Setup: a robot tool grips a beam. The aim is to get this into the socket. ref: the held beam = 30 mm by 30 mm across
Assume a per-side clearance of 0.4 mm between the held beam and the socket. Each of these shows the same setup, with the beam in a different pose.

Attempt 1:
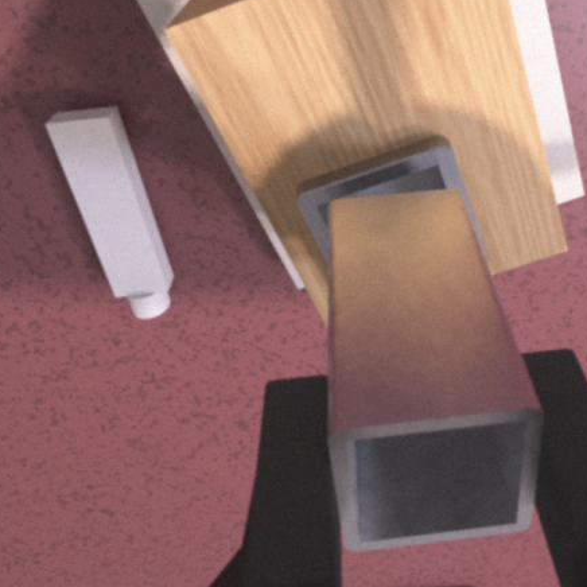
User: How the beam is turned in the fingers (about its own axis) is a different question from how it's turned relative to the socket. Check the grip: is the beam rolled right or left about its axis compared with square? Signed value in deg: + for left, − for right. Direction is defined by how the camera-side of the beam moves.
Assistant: 0
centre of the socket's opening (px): [396, 234]
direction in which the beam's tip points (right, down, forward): [-0.09, -0.49, 0.87]

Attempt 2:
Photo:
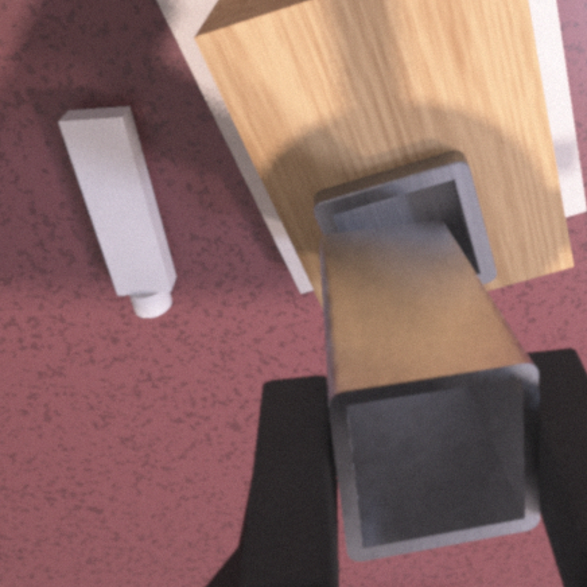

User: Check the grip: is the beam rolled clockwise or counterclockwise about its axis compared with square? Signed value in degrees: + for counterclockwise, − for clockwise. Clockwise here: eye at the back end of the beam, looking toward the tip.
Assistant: 0
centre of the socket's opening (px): [409, 245]
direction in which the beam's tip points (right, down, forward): [-0.14, -0.26, 0.95]
